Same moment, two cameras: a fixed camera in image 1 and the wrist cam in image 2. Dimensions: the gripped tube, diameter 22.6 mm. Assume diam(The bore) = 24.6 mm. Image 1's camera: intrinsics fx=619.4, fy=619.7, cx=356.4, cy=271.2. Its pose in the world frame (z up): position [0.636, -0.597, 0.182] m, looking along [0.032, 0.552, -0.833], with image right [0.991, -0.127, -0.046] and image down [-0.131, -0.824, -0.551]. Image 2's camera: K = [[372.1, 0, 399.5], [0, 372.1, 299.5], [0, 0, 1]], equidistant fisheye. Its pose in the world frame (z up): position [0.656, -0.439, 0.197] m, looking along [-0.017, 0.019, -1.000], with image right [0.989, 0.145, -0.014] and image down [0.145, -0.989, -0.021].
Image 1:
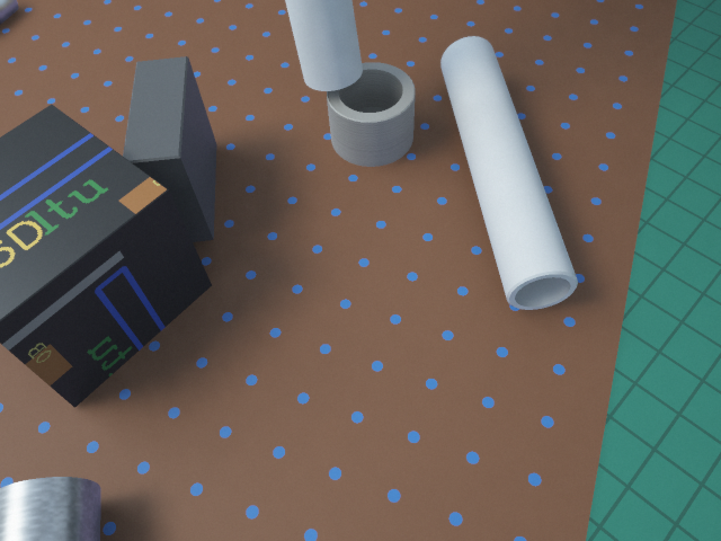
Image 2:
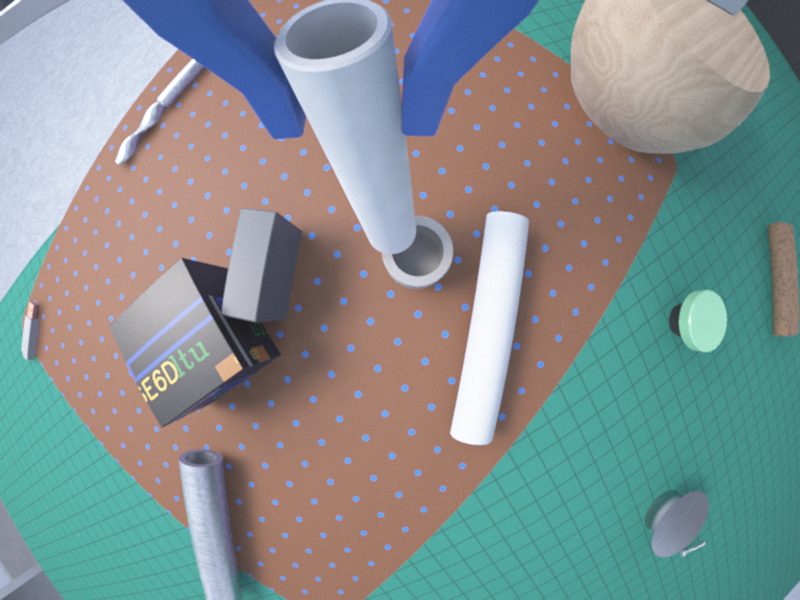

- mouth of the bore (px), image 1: [370, 90]
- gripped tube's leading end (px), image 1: [333, 73]
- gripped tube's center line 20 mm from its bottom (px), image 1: [323, 24]
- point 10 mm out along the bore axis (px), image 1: [369, 68]
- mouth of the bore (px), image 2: [417, 250]
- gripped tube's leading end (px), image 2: [391, 230]
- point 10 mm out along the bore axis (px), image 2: [418, 247]
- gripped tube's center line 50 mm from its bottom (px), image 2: [377, 181]
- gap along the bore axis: 4.4 mm
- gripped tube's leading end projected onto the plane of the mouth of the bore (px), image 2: [392, 232]
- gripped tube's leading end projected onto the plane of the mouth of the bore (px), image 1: [334, 83]

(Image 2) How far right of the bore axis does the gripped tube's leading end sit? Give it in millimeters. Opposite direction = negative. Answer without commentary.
-12.1

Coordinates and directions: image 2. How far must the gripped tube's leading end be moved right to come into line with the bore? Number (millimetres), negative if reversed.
12.1

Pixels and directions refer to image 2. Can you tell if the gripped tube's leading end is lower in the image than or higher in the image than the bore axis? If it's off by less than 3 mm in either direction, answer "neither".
higher

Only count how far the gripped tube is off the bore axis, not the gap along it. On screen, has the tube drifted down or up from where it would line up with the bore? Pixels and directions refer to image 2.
Up

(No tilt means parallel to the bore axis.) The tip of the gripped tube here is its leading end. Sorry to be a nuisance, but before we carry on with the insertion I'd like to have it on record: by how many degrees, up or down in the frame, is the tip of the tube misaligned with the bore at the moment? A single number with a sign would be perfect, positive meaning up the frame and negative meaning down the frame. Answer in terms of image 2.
-8°

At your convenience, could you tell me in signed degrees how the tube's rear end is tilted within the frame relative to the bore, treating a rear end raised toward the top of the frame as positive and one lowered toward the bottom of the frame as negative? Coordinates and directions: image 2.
+8°
